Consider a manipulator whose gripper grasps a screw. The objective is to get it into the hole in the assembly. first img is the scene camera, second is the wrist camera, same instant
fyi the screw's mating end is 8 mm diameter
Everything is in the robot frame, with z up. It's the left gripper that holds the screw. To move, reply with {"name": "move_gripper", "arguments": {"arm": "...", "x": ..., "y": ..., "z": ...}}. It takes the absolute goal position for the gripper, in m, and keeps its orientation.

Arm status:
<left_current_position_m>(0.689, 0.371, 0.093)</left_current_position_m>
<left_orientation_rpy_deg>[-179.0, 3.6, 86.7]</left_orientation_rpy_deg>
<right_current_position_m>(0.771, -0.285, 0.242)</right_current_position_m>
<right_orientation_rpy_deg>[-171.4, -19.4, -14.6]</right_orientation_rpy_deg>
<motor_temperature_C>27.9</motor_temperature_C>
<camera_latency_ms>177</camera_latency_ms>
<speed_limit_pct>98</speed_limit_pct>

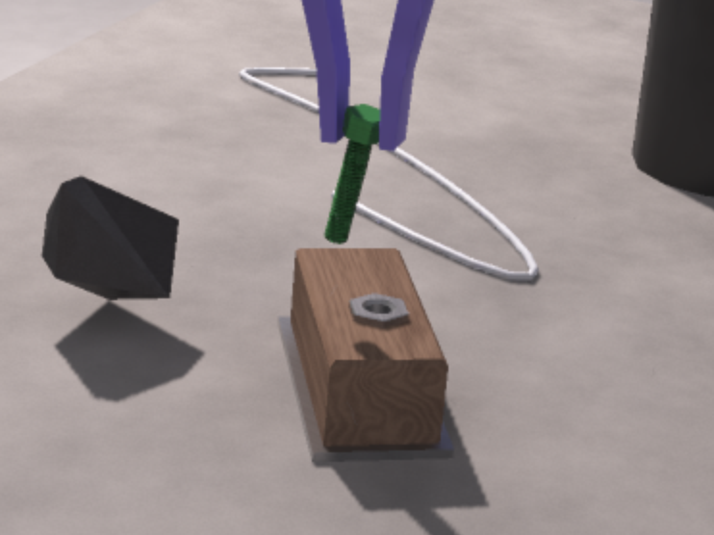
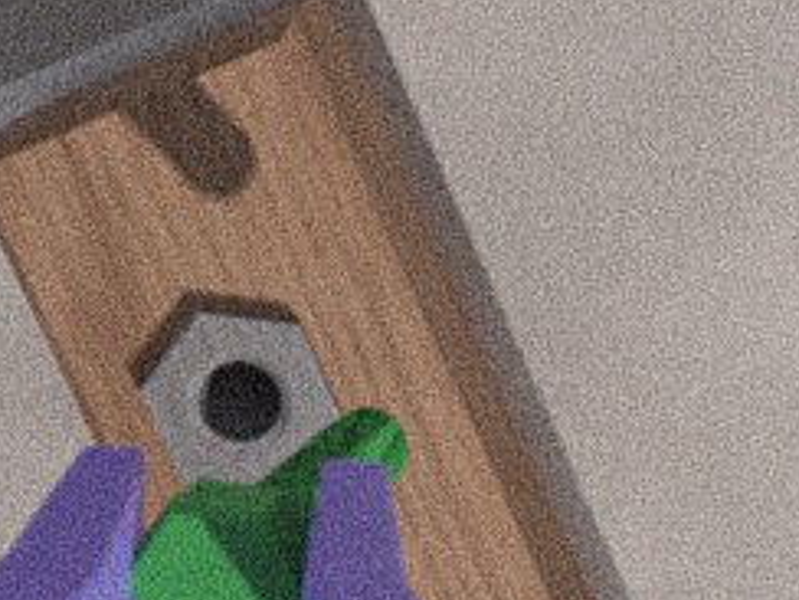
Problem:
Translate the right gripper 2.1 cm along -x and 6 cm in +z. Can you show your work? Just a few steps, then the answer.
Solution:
Now at (0.771, -0.285, 0.242)
Move by (-0.021, 0.000, 0.060)
x: 0.771 - 0.021 = 0.750
y: -0.285 + 0.000 = -0.285
z: 0.242 + 0.060 = 0.302
=> {"name": "move_gripper", "arguments": {"arm": "right", "x": 0.750, "y": -0.285, "z": 0.302}}
